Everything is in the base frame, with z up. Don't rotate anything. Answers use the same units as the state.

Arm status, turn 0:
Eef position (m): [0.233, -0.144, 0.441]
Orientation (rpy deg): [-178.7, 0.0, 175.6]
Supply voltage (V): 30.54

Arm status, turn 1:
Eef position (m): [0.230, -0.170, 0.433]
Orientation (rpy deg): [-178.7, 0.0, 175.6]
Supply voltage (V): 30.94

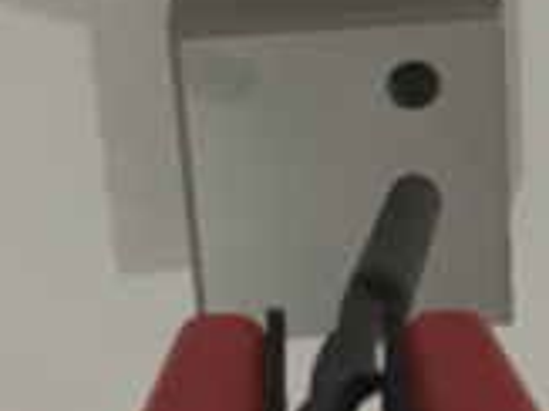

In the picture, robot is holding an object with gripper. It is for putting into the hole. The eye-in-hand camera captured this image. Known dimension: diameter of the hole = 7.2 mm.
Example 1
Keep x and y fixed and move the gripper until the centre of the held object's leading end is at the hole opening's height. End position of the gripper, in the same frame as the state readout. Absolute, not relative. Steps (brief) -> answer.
Now at [0.230, -0.170, 0.433]
Move by [0.000, 0.000, -0.030]
x: 0.230 + 0.000 = 0.230
y: -0.170 + 0.000 = -0.170
z: 0.433 - 0.030 = 0.403
Answer: [0.230, -0.170, 0.403]
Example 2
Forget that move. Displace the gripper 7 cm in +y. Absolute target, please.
[0.230, -0.100, 0.433]
